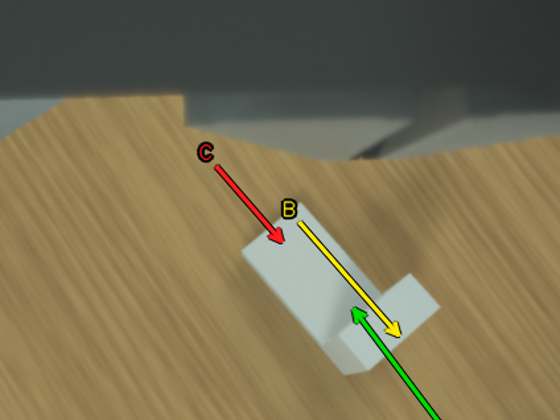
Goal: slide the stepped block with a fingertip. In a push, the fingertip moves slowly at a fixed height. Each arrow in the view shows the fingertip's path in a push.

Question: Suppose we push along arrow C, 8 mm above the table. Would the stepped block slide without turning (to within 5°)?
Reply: Yes
